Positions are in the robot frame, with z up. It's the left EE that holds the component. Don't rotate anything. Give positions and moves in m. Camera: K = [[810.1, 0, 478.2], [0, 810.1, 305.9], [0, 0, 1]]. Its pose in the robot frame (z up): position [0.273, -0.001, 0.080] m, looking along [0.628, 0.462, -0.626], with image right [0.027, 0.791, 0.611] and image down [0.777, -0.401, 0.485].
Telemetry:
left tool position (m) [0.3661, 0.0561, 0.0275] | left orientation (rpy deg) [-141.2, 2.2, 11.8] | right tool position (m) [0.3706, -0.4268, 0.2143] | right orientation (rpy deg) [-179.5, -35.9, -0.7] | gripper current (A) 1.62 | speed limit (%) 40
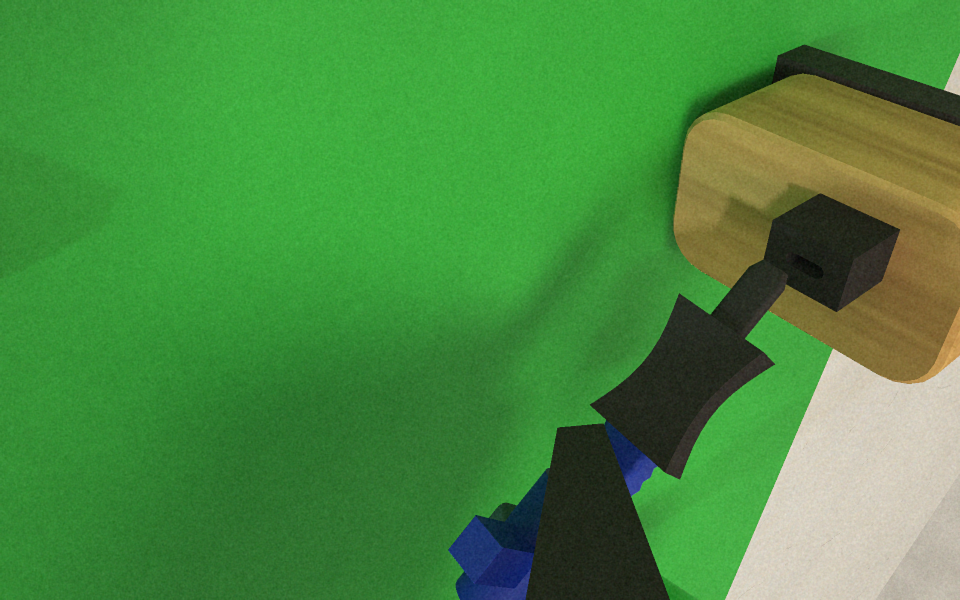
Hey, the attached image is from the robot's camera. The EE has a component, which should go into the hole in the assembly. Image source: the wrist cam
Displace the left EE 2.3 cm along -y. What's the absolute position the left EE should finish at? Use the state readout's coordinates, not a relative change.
[0.3661, 0.0331, 0.0275]
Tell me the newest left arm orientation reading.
[-141.2, 2.2, 11.8]
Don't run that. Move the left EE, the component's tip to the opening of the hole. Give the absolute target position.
[0.3693, 0.0637, 0.0275]
